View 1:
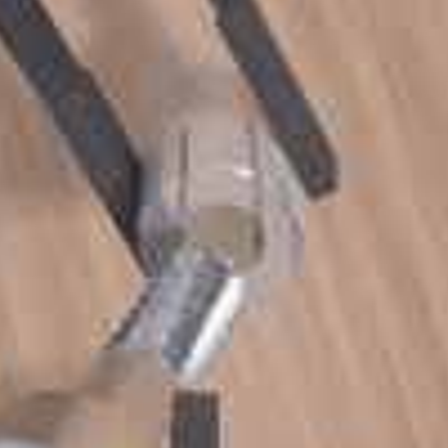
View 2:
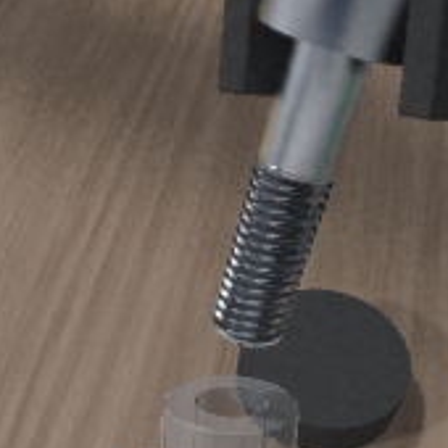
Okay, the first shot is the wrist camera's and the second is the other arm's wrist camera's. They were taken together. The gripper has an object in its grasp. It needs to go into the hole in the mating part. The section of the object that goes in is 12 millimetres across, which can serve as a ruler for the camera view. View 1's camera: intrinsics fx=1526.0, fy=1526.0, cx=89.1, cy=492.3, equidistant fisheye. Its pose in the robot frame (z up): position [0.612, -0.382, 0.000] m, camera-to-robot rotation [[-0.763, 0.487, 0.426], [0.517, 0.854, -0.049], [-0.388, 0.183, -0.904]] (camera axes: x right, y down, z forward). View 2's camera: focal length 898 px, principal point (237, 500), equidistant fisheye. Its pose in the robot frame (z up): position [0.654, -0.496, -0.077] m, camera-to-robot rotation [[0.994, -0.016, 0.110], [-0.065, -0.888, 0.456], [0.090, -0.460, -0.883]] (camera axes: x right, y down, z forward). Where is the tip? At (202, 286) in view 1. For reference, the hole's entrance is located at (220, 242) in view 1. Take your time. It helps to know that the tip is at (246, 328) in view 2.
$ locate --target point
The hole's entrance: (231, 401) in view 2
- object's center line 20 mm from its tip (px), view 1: (156, 356)
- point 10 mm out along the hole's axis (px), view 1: (221, 277)
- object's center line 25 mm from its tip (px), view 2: (289, 188)
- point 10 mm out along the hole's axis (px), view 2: (233, 346)
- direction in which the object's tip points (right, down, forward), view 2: [-0.25, 0.72, 0.65]
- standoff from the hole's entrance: 14 mm
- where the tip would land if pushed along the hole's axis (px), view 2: (242, 407)
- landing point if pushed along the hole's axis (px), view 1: (202, 237)
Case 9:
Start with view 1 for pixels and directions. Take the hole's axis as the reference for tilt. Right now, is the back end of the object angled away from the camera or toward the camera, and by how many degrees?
Toward the camera, 3 degrees
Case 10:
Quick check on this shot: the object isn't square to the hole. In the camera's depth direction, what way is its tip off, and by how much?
Away from the camera, 3°
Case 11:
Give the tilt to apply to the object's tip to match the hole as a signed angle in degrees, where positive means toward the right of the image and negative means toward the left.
-16°
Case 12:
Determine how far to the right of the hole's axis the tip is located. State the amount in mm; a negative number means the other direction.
-3
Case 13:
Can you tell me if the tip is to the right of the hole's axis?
no
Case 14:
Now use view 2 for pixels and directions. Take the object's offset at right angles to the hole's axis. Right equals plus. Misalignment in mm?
2 mm
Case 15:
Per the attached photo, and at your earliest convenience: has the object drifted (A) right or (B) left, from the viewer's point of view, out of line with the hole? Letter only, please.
A
